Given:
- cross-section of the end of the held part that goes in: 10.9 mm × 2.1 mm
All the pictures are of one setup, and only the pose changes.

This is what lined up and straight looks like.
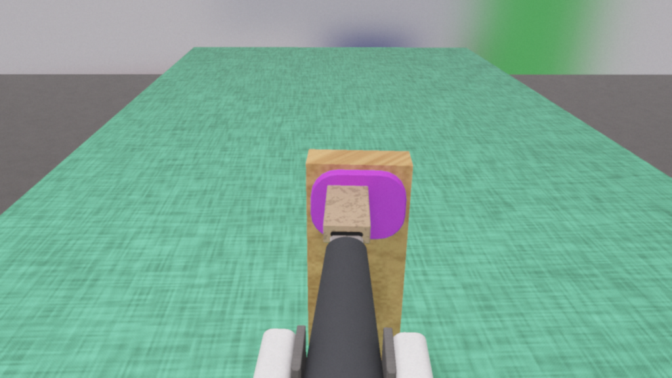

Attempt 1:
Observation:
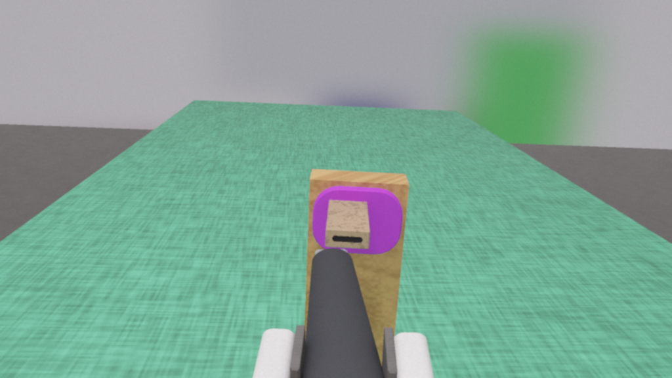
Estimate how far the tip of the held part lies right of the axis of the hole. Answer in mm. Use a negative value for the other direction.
-5
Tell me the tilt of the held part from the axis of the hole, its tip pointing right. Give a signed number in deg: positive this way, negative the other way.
-4
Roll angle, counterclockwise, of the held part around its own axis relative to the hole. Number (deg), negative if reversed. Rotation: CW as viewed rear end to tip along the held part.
2
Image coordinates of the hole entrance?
(347, 239)
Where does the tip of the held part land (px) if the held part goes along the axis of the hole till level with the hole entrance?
(332, 236)

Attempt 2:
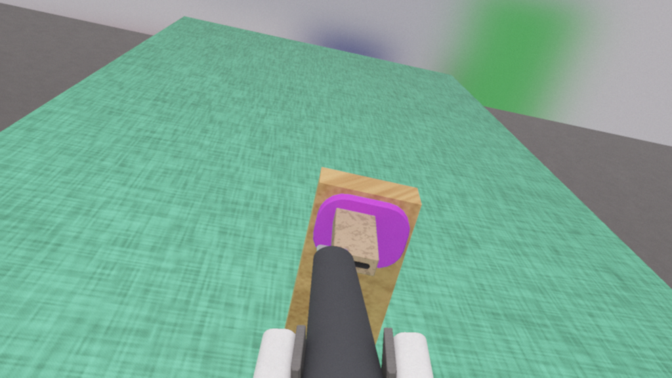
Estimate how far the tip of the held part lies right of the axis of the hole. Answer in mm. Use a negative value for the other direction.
-7
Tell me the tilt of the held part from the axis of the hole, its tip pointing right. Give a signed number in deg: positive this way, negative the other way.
-4
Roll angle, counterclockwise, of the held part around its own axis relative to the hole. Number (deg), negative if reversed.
2
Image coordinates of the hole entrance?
(354, 263)
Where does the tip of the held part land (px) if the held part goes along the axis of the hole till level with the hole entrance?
(332, 247)

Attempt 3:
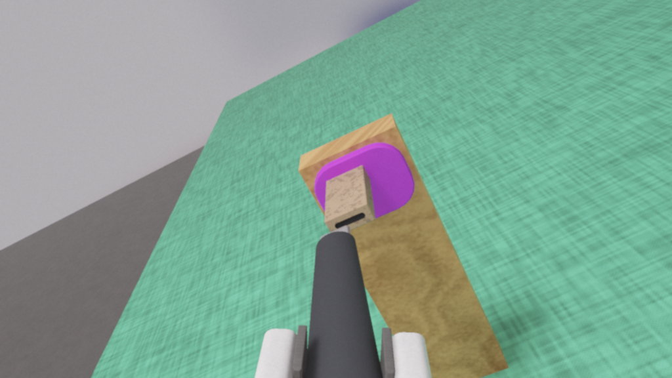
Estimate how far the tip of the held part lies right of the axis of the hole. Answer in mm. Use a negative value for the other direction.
-5
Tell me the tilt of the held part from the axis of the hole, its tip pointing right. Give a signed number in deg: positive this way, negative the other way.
-2
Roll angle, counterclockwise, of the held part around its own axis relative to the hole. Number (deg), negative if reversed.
0
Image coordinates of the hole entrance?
(350, 220)
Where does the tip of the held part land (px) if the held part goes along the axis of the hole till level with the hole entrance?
(334, 227)

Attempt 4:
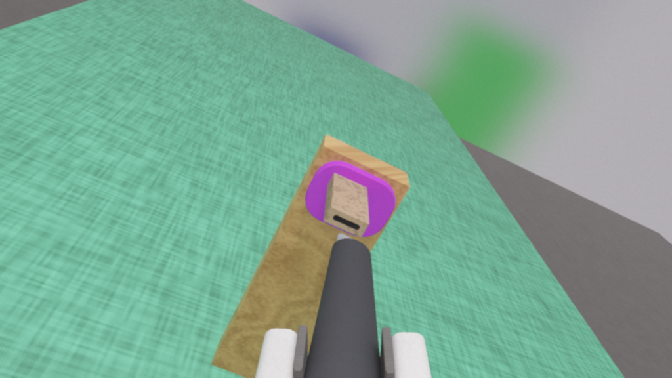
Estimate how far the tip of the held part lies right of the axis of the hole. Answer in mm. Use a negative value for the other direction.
2
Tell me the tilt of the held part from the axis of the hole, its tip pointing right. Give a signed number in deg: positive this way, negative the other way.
2
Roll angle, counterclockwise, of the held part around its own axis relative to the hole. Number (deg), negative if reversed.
-2
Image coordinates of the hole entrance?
(346, 222)
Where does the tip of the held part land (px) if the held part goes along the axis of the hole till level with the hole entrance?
(352, 211)

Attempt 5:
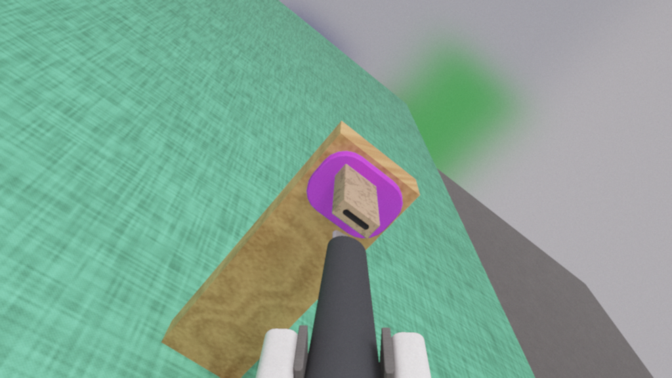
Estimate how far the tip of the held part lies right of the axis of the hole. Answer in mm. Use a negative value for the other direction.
-3
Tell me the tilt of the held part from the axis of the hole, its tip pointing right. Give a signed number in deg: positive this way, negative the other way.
0
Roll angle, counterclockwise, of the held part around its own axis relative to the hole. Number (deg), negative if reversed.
9
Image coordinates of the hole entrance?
(356, 219)
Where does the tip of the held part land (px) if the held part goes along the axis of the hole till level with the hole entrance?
(347, 228)

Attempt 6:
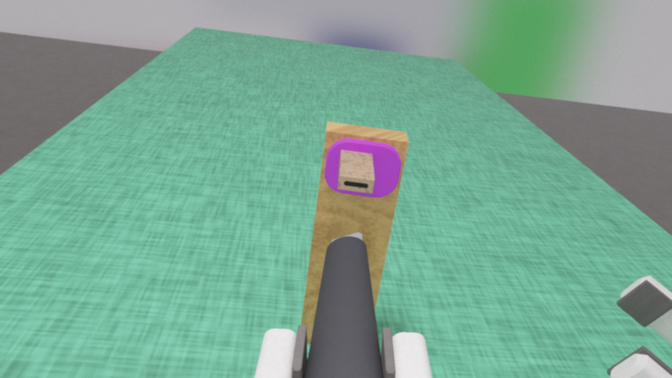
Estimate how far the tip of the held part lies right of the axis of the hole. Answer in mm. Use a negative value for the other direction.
-4
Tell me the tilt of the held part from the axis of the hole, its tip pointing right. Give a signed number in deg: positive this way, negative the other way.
0
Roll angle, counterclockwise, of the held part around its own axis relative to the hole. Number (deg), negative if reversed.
26
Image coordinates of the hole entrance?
(356, 184)
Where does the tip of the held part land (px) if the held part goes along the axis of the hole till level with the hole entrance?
(348, 167)

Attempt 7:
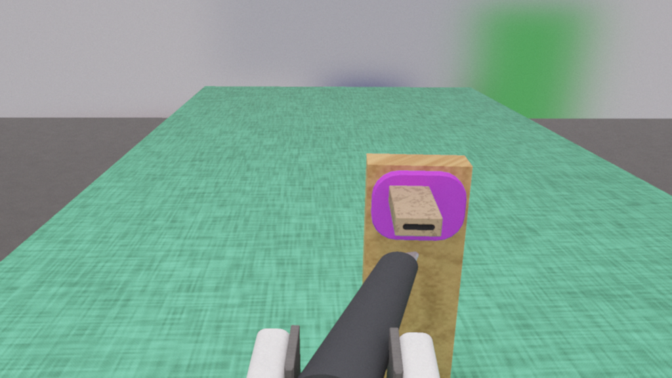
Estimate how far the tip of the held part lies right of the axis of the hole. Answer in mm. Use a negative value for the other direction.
-7
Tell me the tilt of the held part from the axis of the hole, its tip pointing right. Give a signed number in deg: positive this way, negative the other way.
17
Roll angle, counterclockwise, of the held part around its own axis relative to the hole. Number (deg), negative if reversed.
17
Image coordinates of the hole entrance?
(418, 227)
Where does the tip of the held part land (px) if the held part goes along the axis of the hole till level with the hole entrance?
(400, 244)
